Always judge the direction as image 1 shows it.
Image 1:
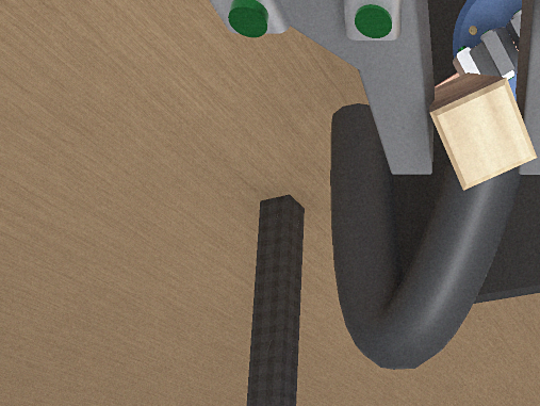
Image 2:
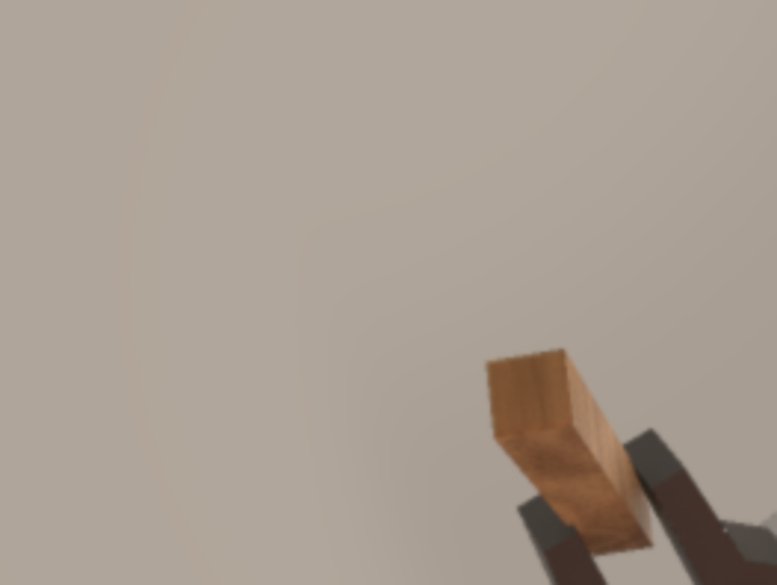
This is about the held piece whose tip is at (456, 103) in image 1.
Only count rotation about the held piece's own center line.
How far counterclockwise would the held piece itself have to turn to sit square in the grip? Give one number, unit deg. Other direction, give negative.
-23.2
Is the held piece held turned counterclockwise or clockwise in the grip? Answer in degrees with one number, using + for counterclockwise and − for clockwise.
23.2
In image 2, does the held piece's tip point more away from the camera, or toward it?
toward
